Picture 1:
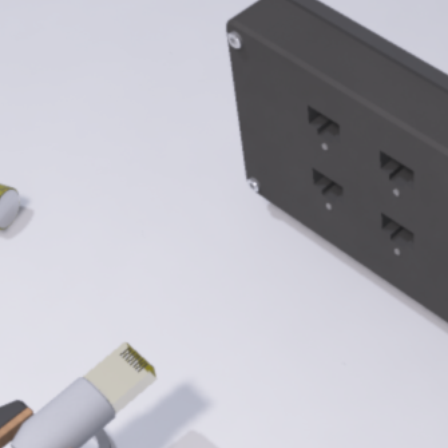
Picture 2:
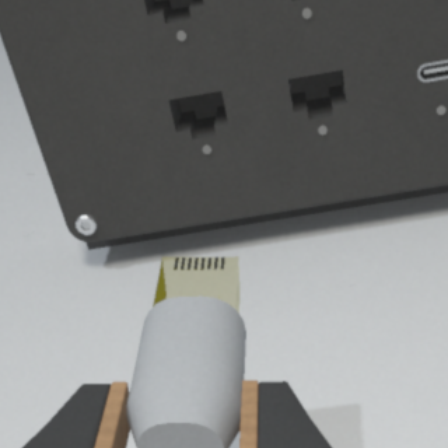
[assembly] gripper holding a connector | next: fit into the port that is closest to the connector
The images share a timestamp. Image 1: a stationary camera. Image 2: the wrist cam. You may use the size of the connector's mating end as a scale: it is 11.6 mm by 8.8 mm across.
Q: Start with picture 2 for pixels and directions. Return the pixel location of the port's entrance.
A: (198, 111)

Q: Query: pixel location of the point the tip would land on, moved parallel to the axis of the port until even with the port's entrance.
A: (223, 117)

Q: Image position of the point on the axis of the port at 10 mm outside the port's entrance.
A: (195, 125)

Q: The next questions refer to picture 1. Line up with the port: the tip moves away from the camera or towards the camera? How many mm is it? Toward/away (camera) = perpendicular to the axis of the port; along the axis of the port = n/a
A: away, 1.2 mm

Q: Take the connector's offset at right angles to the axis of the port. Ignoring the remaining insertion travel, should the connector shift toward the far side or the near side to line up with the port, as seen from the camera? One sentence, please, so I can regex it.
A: It should shift toward the far side.

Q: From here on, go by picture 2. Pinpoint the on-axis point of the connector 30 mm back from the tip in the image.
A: (187, 397)

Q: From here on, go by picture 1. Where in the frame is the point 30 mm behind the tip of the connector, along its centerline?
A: (53, 433)

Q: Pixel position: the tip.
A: (141, 359)

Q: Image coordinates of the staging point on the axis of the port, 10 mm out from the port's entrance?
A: (304, 204)

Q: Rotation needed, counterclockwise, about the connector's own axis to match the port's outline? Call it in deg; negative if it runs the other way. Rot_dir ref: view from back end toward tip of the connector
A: 9

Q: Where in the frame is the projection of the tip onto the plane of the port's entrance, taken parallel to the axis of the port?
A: (341, 199)

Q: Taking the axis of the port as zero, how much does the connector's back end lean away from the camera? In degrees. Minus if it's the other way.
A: 4

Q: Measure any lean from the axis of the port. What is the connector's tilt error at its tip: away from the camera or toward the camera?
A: The tip is off by 4° toward the camera.

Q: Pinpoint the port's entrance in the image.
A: (328, 185)

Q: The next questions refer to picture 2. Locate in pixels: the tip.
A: (202, 274)

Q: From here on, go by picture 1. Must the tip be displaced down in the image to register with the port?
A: no

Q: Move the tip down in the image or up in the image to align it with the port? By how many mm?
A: up, 5.7 mm

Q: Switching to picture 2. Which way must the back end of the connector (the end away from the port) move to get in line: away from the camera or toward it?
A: Toward it

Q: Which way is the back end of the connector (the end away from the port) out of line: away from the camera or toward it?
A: Away from the camera
